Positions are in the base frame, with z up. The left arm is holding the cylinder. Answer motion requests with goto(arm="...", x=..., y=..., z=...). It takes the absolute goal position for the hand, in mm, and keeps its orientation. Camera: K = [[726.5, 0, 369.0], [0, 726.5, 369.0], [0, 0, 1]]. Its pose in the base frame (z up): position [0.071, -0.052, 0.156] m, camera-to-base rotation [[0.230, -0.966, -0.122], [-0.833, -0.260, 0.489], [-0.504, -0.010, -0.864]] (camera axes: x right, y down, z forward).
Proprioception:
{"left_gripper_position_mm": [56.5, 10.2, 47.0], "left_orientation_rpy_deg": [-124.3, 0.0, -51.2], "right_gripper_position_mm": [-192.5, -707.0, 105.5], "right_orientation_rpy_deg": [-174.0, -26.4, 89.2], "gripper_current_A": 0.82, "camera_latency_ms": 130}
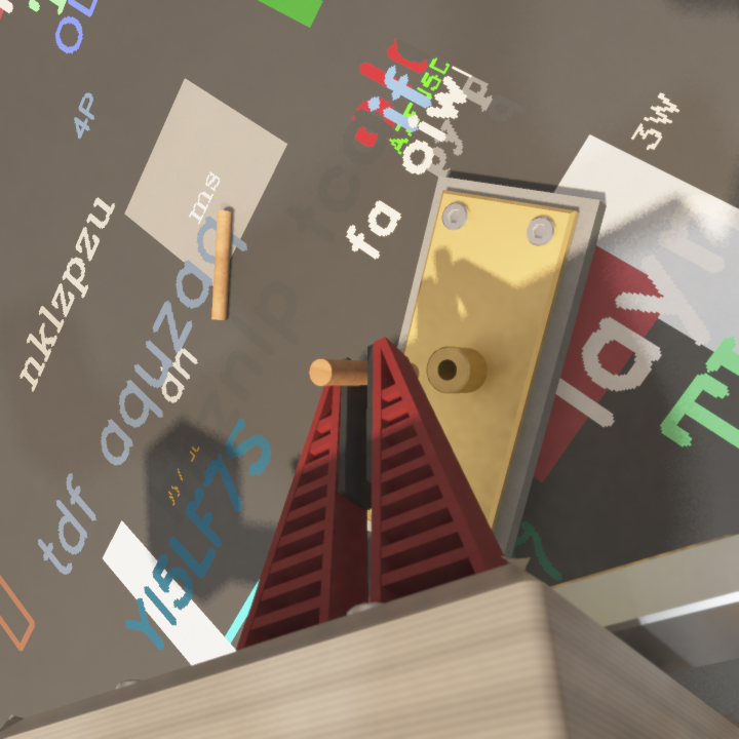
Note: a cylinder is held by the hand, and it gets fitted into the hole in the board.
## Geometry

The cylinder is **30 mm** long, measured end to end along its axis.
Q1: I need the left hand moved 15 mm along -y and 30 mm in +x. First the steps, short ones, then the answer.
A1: Now at [56.5, 10.2, 47.0]
Move by [30.0, -15.0, 0.0]
x: 56.5 + 30.0 = 86.5
y: 10.2 - 15.0 = -4.8
z: 47.0 + 0.0 = 47.0
So: goto(arm="left", x=86.5, y=-4.8, z=47.0)
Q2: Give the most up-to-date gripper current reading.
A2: 0.82 A
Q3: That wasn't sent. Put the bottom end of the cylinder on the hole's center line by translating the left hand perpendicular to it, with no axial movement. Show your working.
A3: Now at [56.5, 10.2, 47.0]
Move by [1.2, -1.4, 0.0]
x: 56.5 + 1.2 = 57.7
y: 10.2 - 1.4 = 8.8
z: 47.0 + 0.0 = 47.0
So: goto(arm="left", x=57.7, y=8.8, z=47.0)
